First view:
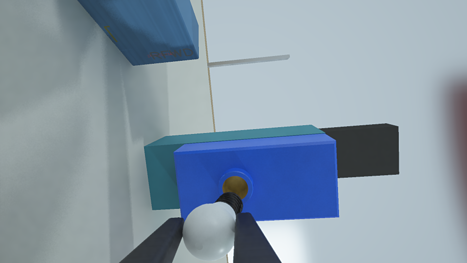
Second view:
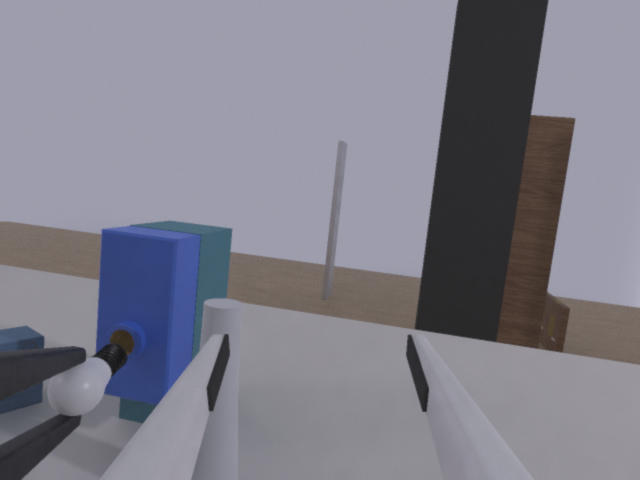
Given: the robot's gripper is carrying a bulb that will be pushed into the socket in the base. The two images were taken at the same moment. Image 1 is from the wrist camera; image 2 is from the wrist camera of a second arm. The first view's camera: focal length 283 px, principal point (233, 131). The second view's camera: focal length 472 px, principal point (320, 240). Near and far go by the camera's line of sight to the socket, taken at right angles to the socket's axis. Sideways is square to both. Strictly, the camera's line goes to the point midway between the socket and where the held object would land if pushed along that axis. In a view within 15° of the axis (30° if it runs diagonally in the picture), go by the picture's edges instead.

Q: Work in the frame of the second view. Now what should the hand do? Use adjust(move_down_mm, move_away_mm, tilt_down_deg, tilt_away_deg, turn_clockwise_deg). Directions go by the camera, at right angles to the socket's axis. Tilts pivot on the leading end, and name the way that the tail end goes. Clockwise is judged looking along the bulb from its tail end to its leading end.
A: adjust(-3.9, 2.5, -11, -7, 0)
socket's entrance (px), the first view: (235, 188)
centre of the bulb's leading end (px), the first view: (230, 204)
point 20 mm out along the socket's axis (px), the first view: (232, 202)
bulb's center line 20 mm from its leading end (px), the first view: (217, 221)
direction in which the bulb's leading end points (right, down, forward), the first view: [0.30, -0.16, 0.94]
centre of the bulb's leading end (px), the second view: (115, 354)
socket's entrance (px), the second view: (122, 342)
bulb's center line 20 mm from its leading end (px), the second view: (89, 377)
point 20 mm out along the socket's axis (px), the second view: (97, 355)
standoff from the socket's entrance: 11.3 mm
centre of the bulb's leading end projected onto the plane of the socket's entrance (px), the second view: (129, 347)
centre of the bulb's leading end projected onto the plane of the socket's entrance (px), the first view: (232, 196)
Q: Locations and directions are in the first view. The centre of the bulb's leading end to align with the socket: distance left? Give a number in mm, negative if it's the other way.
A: -0.5
